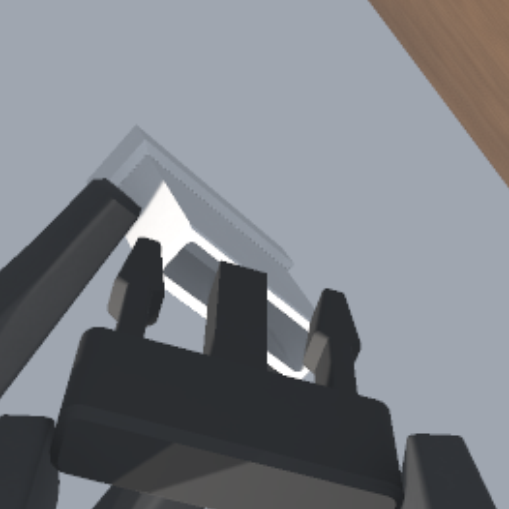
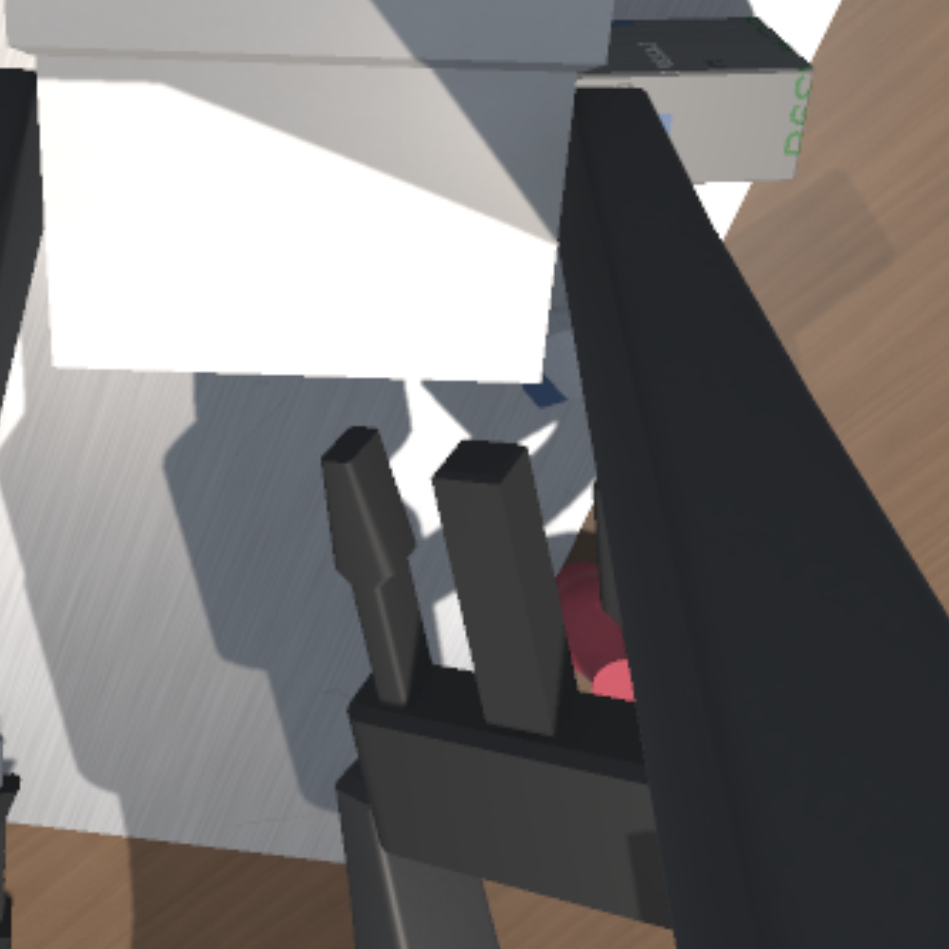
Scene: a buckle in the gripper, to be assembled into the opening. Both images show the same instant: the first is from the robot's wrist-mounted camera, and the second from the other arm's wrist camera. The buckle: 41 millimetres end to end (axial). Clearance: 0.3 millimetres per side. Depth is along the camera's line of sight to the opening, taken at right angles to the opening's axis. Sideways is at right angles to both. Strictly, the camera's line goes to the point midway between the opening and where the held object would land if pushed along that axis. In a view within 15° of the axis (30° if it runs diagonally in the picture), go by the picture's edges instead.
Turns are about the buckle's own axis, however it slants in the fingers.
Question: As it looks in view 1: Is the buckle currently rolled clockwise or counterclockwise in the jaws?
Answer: Clockwise

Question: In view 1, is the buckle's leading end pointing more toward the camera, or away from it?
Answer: Away

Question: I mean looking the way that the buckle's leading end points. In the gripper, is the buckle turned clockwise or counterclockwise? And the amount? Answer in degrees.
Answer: Clockwise, 15°
